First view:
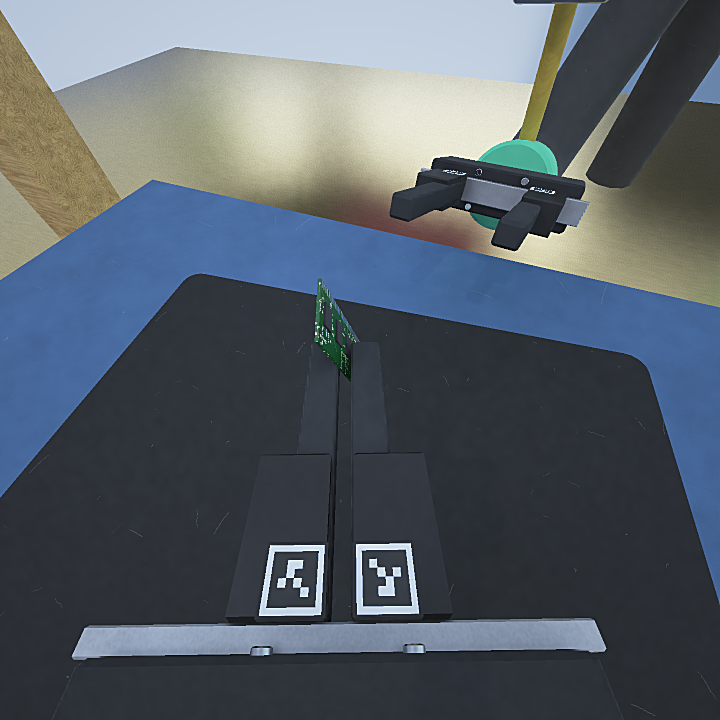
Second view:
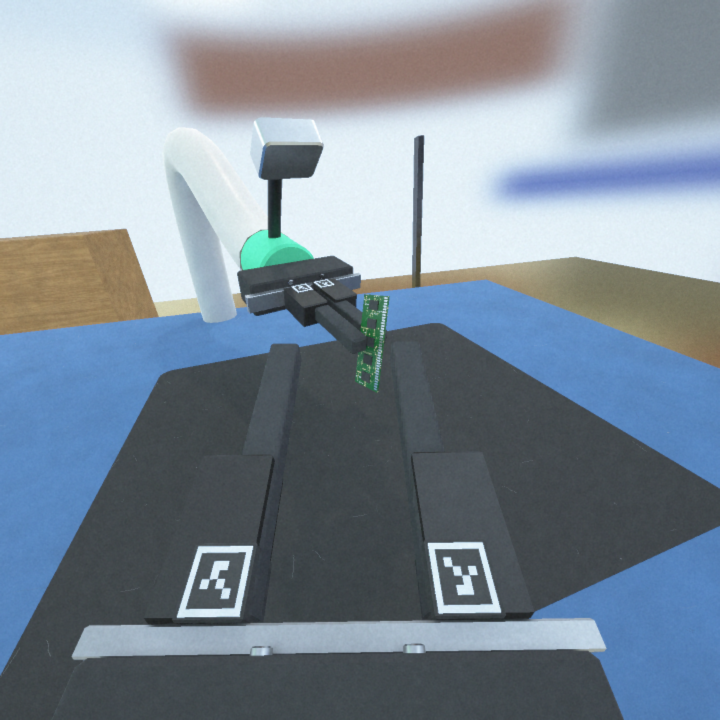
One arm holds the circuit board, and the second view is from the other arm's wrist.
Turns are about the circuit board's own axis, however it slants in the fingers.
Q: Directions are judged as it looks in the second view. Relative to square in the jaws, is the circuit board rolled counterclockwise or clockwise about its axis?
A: Clockwise
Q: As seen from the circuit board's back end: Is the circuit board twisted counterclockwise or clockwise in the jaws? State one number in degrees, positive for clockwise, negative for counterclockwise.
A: -17
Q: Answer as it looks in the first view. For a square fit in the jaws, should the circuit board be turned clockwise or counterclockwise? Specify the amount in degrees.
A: Clockwise, 17 deg
